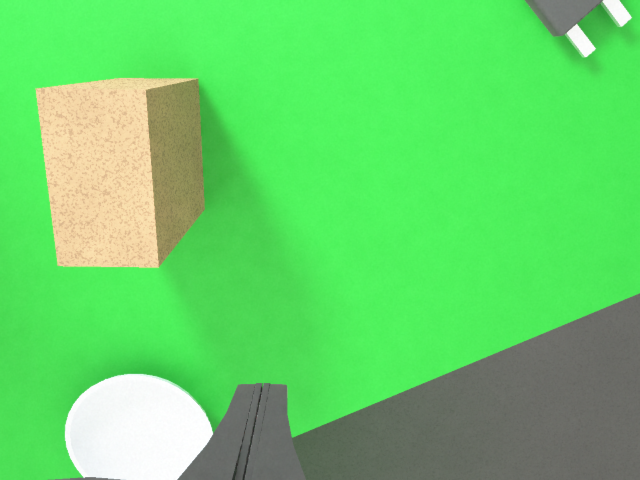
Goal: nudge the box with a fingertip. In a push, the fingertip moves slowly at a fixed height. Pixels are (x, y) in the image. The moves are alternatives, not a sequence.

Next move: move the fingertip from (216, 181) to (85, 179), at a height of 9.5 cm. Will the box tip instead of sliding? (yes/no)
yes

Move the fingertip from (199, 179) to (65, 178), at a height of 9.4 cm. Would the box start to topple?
Yes.
